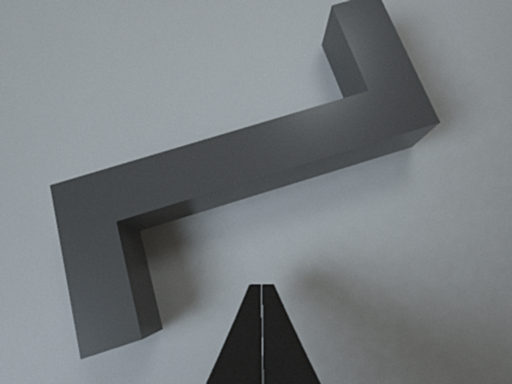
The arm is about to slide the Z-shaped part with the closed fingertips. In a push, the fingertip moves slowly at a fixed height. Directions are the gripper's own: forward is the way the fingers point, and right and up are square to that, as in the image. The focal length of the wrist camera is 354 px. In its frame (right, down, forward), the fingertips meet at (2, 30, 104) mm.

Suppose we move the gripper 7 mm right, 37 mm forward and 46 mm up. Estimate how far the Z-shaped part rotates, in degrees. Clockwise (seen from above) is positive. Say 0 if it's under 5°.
-9

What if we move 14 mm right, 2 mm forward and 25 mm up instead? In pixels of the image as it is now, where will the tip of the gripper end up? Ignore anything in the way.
(312, 219)
